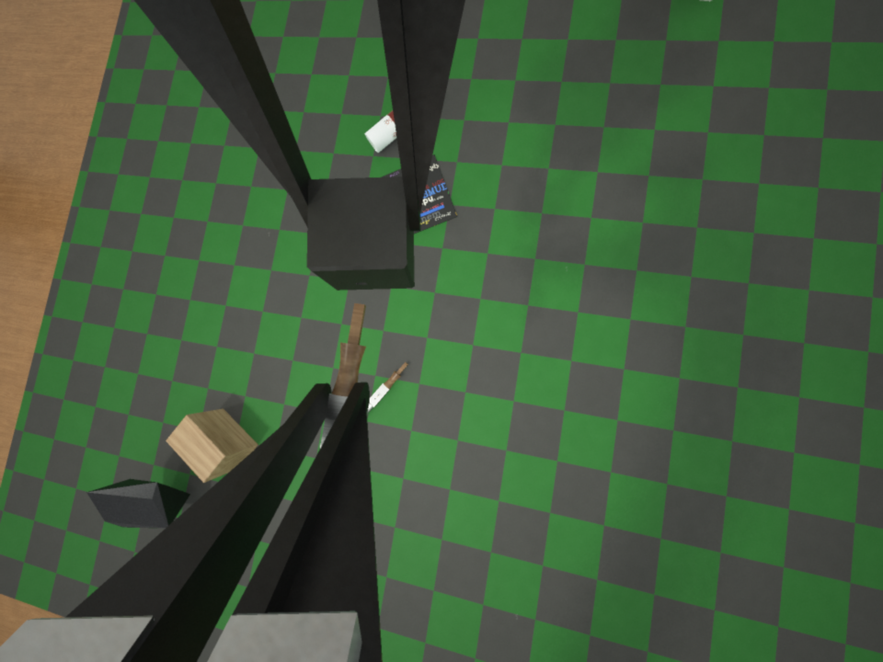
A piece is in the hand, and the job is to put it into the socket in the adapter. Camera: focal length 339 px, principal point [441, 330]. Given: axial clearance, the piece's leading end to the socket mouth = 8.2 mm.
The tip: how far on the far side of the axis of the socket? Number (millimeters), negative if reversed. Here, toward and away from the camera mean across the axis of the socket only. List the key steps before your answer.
Tip at [360, 304], socket at [361, 283]
Gap along the axis ≈ 8.2 mm
Pushed straight in, it lands at [360, 281]
Its miss has a component of 1.8 px towards the camera
Scale that way ≈ 0.71 px/mm
Offset = 1.8 / 0.71 = 2.5 mm
Answer: -2.5
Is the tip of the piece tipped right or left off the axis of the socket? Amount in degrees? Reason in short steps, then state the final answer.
Tip at [360, 304]
30 mm back along its center line: [345, 389]
If it were straight, that would be at [360, 390]
The difference has a component of 14.5 px left
At about 3.0 px/mm, that's 14.5 / 3.0 = 4.8 mm
Its tail end leans asin(4.8 / 30) = 9° that way, so its tip points right
Answer: right, 9°
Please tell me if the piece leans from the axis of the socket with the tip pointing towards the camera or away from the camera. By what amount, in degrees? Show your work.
If it were straight, the piece would be seen about 79° from end-on
It's seen about 82° from end-on
Its tail end leans 82 - 79 = 3° away from the camera, so its tip points towards the camera
Answer: towards, 3°
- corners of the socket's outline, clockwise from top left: [355, 283], [365, 282], [367, 284], [357, 284]
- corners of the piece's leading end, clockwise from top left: [354, 303], [364, 304], [366, 305], [356, 304]
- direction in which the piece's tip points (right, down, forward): [0.14, -0.98, 0.10]
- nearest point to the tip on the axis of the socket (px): [361, 305]
